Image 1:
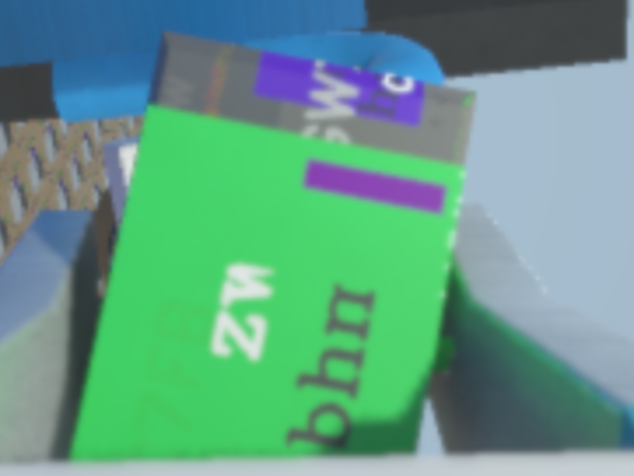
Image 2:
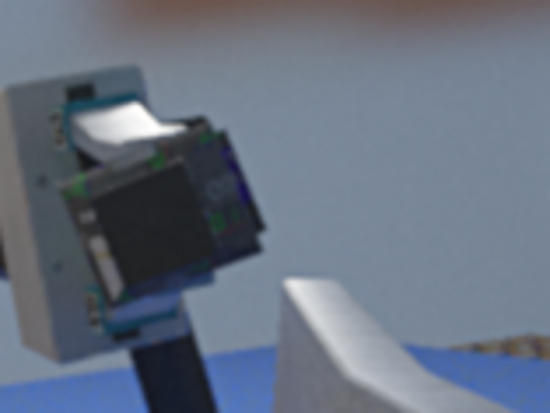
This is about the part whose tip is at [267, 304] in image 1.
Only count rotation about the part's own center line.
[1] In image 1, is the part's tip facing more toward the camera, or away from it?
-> Away
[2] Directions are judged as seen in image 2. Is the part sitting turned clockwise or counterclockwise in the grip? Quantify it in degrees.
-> Counterclockwise, 12°
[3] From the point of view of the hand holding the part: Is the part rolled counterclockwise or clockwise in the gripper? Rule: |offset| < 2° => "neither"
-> Clockwise
